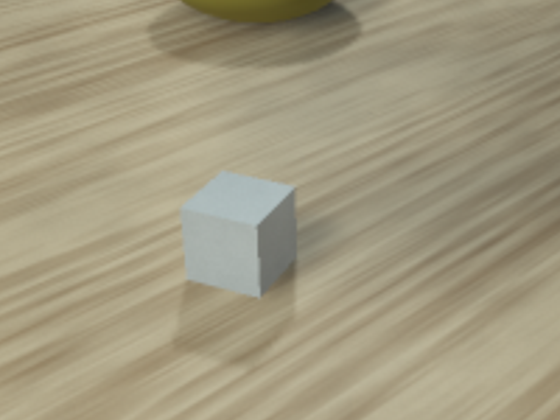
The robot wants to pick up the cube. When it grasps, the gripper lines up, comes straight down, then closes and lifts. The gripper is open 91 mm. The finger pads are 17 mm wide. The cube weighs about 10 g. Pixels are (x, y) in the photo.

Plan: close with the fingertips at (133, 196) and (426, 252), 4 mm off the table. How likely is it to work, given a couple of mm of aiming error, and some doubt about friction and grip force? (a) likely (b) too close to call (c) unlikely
b
